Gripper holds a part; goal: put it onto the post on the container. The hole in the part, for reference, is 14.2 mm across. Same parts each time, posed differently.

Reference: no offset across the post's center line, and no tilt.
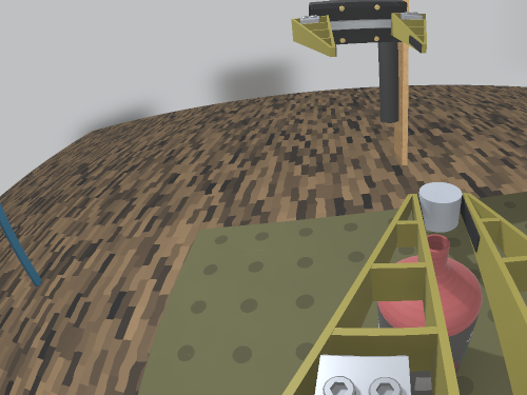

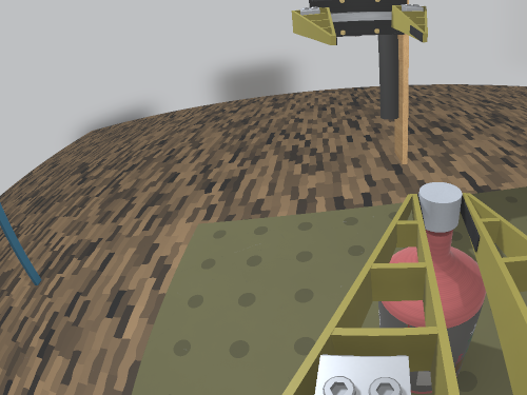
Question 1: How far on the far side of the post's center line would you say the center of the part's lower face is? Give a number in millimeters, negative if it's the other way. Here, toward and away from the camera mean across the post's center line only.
-0.1
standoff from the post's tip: 4.0 mm

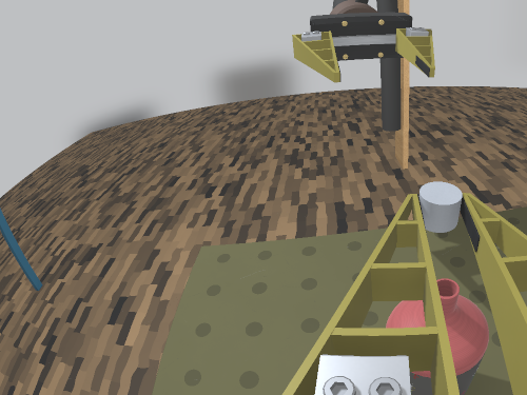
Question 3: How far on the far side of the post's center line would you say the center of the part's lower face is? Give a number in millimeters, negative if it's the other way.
+12.8
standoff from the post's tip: 27.5 mm

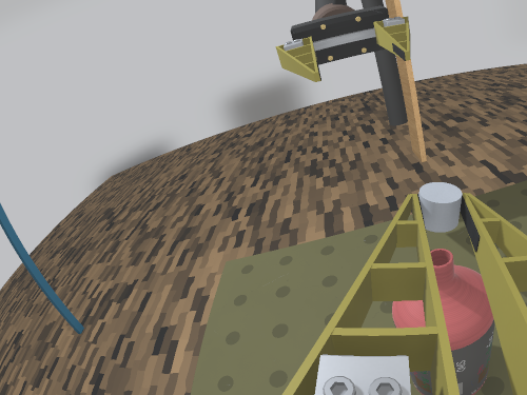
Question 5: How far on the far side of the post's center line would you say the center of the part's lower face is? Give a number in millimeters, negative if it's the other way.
+4.5
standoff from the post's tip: 17.2 mm

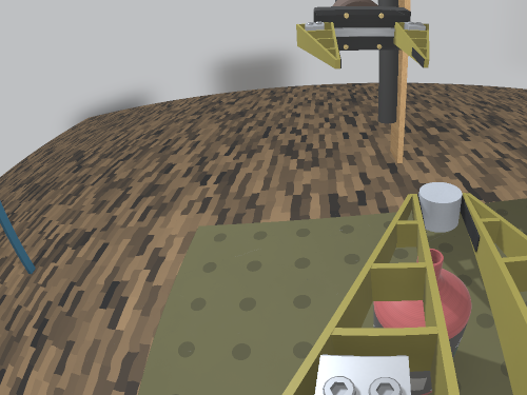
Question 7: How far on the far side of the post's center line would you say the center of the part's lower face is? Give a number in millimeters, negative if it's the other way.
-4.1
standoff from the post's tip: 24.5 mm

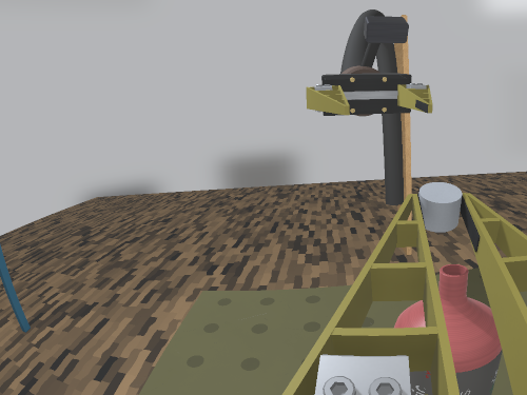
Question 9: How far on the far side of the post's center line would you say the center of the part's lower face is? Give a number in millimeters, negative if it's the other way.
+2.1
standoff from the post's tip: 22.1 mm

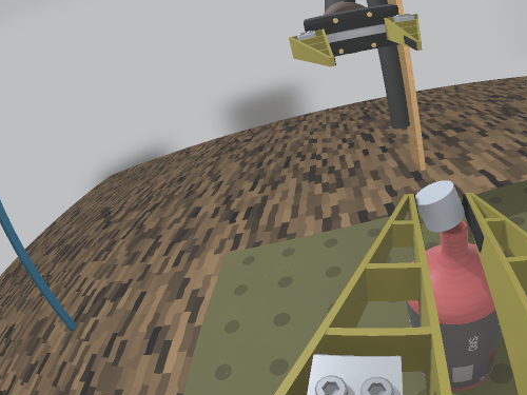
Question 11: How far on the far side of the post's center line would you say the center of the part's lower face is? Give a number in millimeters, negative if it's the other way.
-5.7
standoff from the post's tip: 8.1 mm

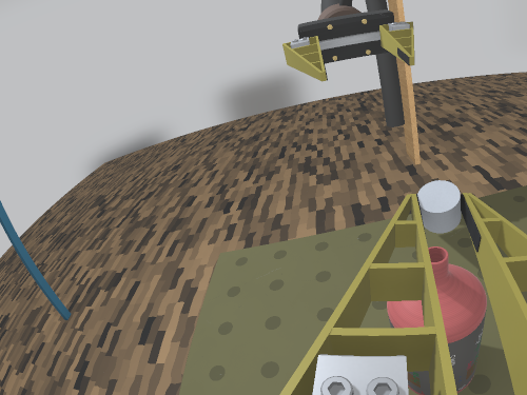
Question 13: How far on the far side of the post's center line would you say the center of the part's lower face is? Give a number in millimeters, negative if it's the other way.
+0.6
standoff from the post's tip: 21.1 mm
